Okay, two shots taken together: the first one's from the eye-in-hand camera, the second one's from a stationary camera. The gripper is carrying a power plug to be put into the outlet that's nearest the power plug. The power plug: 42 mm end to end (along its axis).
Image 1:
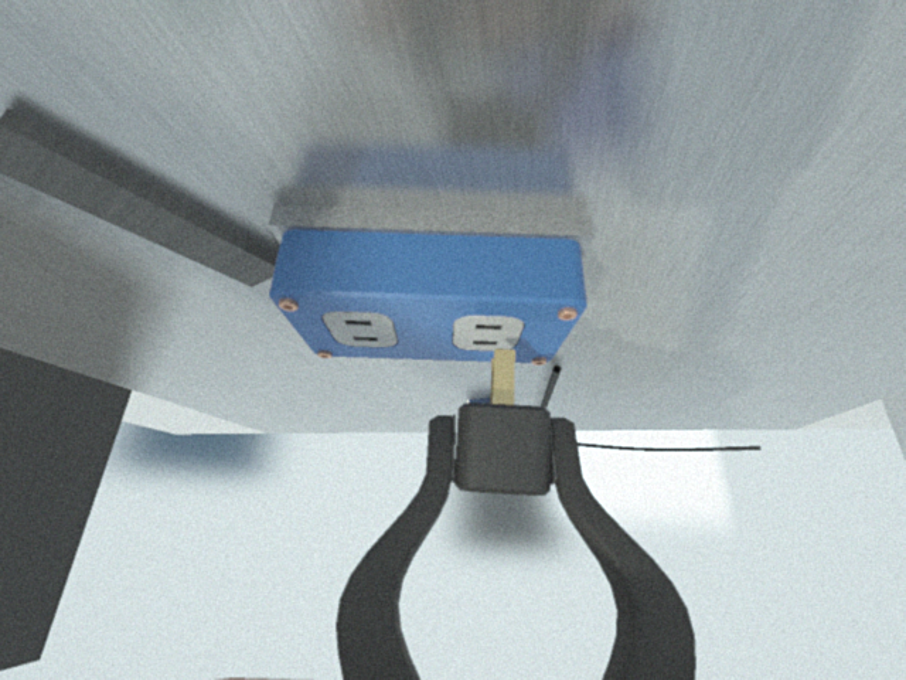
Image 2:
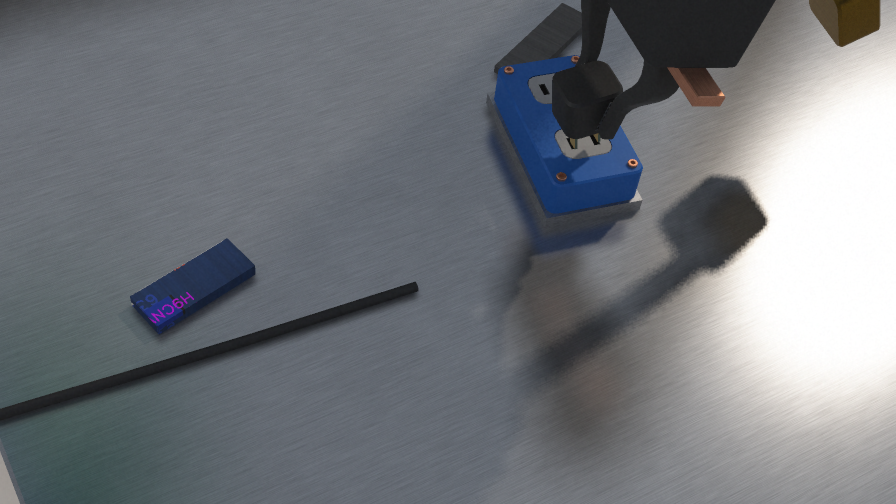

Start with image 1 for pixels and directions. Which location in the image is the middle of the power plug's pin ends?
[502, 353]
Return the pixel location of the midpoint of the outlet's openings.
[486, 335]
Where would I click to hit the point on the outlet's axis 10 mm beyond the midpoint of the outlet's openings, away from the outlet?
[486, 364]
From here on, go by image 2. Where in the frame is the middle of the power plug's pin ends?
[585, 141]
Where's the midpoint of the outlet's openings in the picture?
[583, 141]
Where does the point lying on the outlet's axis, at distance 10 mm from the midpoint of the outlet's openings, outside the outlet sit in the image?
[586, 127]
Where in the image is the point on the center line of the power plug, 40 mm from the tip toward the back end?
[587, 84]
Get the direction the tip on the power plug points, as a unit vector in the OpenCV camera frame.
[0.06, 0.61, 0.79]
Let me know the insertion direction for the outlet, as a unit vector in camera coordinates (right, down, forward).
[-0.08, 0.63, 0.77]
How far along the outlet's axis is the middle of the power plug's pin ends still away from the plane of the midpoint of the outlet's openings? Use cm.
0.5 cm
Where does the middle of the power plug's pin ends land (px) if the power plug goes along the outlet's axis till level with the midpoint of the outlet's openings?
[583, 149]
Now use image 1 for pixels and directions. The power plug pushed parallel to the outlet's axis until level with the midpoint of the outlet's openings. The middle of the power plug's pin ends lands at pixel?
[502, 338]
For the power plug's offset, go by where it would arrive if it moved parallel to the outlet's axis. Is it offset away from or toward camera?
Away
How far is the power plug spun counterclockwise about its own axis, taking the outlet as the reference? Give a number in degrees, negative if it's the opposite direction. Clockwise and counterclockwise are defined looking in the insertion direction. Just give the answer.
2
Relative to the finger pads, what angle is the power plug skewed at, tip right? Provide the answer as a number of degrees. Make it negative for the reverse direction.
2
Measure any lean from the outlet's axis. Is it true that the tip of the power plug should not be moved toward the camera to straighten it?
Yes
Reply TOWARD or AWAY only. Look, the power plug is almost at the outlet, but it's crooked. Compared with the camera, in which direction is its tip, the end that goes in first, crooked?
TOWARD
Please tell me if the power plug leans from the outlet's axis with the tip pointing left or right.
right
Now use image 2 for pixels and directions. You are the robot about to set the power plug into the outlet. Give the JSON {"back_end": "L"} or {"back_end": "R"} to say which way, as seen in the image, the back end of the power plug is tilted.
{"back_end": "L"}
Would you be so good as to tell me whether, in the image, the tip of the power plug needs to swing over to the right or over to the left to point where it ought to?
It needs to swing 8° over to the left.
